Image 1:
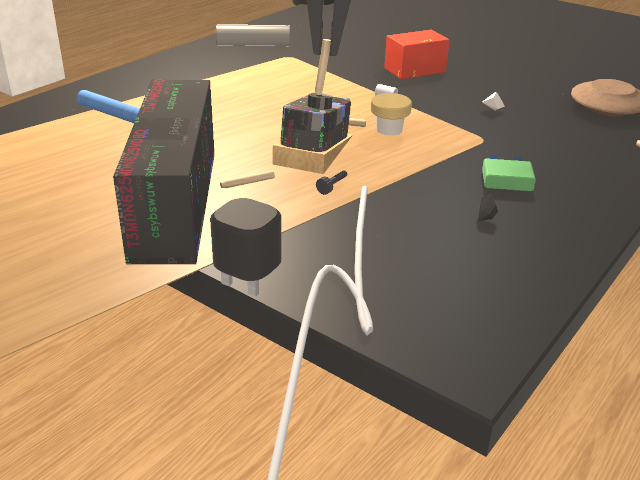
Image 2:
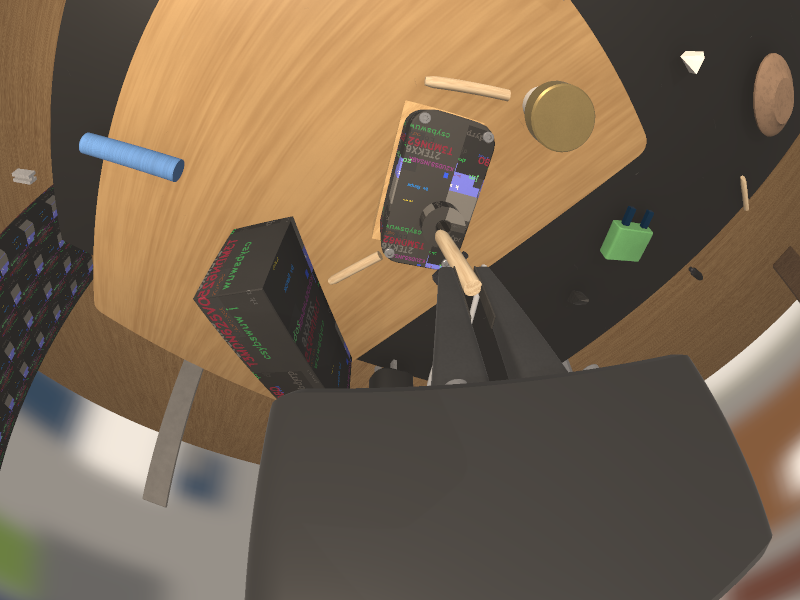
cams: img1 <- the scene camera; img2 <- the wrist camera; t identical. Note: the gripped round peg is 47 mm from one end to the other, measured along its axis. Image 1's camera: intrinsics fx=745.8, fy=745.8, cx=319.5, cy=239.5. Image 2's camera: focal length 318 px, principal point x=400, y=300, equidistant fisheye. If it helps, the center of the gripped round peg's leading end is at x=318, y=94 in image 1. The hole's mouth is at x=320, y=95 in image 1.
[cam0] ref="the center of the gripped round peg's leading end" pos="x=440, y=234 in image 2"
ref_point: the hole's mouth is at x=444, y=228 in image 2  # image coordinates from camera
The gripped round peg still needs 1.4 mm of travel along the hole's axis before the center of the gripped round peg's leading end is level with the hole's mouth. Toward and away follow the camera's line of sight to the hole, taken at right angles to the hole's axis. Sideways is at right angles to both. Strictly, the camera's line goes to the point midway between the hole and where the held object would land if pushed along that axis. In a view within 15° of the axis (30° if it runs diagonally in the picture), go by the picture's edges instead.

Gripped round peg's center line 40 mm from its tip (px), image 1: x=325, y=48
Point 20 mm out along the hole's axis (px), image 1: x=322, y=72
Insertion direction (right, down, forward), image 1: [-0.09, 0.93, 0.37]
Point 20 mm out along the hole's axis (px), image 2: x=453, y=244
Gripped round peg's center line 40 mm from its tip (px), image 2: x=466, y=277
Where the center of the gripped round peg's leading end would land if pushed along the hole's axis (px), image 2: x=439, y=233
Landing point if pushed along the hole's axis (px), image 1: x=318, y=95
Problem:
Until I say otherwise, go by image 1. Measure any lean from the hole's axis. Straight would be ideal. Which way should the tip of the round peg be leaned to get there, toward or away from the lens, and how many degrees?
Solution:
Toward the lens, 2°
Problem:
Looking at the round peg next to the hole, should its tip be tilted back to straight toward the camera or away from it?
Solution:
Its tip should be tilted back toward the camera.
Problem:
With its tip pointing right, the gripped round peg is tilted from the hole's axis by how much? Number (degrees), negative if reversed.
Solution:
-4
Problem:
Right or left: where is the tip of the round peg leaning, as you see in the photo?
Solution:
left
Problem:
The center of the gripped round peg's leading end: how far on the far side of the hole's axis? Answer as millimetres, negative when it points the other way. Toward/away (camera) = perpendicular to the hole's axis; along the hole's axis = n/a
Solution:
-3
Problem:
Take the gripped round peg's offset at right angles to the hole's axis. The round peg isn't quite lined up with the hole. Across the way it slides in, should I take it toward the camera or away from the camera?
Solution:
away
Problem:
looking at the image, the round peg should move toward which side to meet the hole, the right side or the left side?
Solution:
the right side
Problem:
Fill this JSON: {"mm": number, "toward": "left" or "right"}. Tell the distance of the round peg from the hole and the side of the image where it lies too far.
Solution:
{"mm": 2, "toward": "left"}
